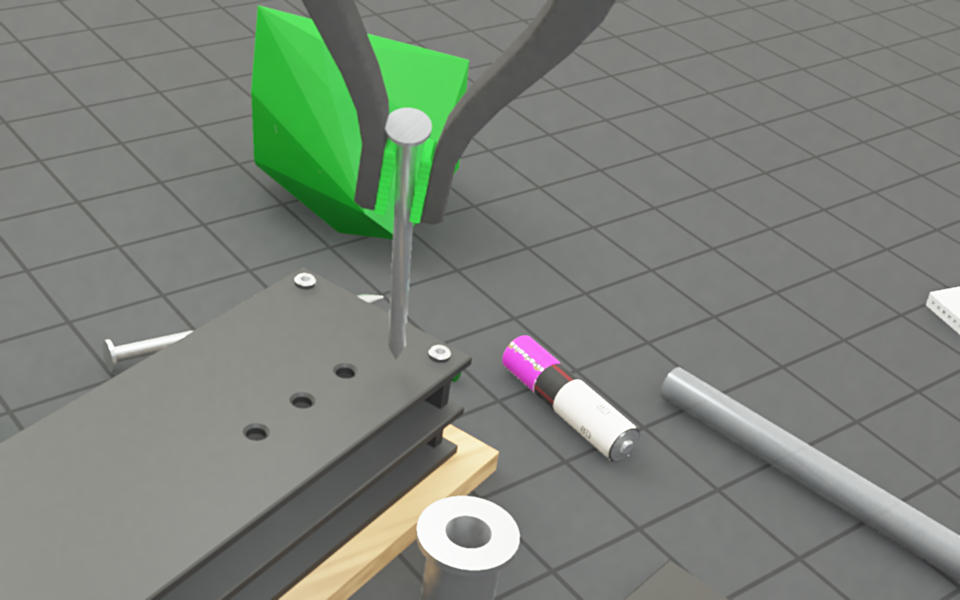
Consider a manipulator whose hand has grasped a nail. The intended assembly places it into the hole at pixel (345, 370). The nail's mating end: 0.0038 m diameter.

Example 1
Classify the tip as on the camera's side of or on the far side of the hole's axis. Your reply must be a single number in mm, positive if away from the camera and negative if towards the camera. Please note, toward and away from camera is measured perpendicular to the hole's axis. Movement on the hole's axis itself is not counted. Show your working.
Tip at (396, 358), hole at (345, 370)
Gap along the axis ≈ 2.1 mm
Pushed straight in, it lands at (395, 365)
Its miss has a component of 10.2 px away from the camera
Scale that way ≈ 2.71 px/mm
Offset = 10.2 / 2.71 = 3.8 mm
Answer: 3.8
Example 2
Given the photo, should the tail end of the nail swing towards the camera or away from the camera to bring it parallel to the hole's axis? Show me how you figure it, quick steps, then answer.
If it were straight, the nail would be seen about 53° from end-on
It's seen about 32° from end-on
Its tail end leans 53 - 32 = 21° towards the camera, so its tip points away from the camera
Answer: Away
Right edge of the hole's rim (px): (355, 371)
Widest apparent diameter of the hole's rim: 19 px
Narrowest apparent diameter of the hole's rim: 12 px
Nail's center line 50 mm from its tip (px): (403, 222)
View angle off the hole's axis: 52°
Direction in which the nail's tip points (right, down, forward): [-0.08, 0.57, 0.82]
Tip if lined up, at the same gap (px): (346, 363)
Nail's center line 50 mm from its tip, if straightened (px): (419, 166)
